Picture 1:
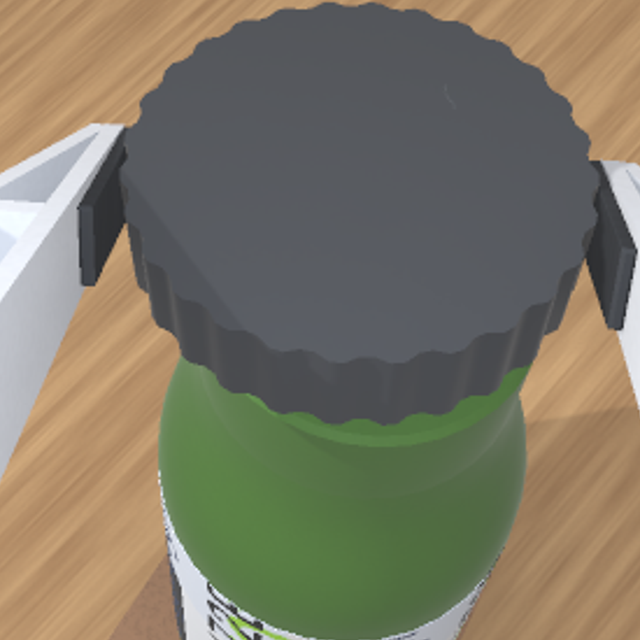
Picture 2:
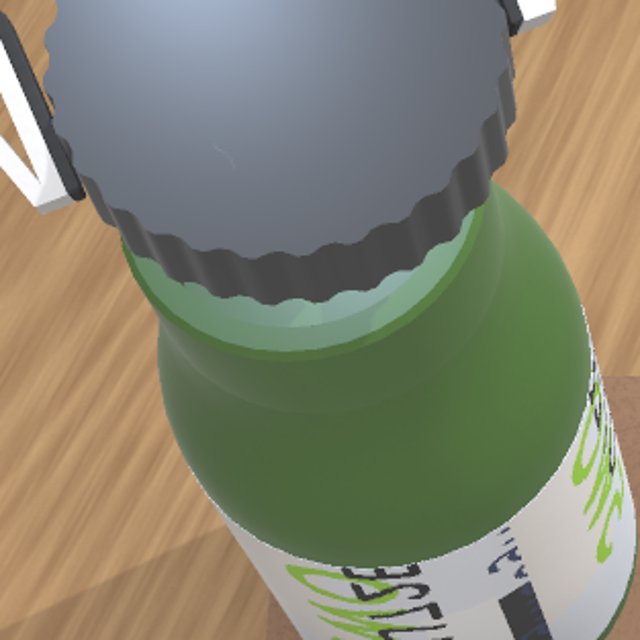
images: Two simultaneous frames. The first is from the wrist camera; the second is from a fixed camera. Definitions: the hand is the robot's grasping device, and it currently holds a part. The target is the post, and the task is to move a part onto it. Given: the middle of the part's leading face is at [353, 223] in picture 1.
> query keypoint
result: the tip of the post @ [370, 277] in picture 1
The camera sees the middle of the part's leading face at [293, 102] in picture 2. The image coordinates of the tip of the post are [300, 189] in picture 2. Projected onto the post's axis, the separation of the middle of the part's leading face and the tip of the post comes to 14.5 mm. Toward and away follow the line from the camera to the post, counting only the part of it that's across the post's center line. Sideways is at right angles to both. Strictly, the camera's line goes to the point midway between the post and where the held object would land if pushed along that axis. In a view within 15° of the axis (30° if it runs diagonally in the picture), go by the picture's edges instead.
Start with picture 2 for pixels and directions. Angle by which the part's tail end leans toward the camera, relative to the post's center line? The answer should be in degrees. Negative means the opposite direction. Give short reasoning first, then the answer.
Leading end at [293, 102]
10 mm back along its center line: [279, 58]
If it were straight, that would be at [274, 57]
The difference has a component of 3.0 px toward the camera
At about 7.56 px/mm, that's 3.0 / 7.56 = 0.4 mm
Its tail end leans asin(0.4 / 10) = 2° that way, so its leading end points away from the camera
Final answer: 2
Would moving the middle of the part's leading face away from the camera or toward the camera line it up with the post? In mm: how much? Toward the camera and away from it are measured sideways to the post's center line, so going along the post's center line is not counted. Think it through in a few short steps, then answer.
Picture 2: leading end at [293, 102], post at [300, 189]
Picture 1: leading end at [353, 223], post at [370, 277]
Let g be the gap along the axis, d the offset away from picture 2's camera, and s the offset to the right in picture 2
s ≈ 3.4 mm
In picture 2 it looks 9.5 mm out along the axis: 0.52 g + 0.85 d - 0.01 s = 9.5
In picture 1 it looks 5.8 mm out along the axis: 0.55 g - 0.83 d - 0.08 s = 5.8
Solving: g = 14.5 mm, d = 2.3 mm
Final answer: Toward, 2.3 mm
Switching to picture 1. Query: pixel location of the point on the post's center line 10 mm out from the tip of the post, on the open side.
[378, 232]
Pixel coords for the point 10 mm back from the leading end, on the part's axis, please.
[357, 167]
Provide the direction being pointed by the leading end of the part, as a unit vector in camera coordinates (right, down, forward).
[0.00, 0.68, 0.73]
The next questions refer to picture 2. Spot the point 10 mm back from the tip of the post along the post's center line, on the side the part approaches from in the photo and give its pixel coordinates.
[282, 148]
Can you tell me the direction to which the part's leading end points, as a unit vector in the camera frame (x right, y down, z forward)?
[-0.03, 0.32, 0.95]
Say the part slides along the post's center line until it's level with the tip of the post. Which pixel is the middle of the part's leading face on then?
[319, 164]
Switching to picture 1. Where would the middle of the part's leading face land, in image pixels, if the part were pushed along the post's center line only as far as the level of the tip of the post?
[343, 289]
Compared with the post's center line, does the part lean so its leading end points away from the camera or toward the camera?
Toward
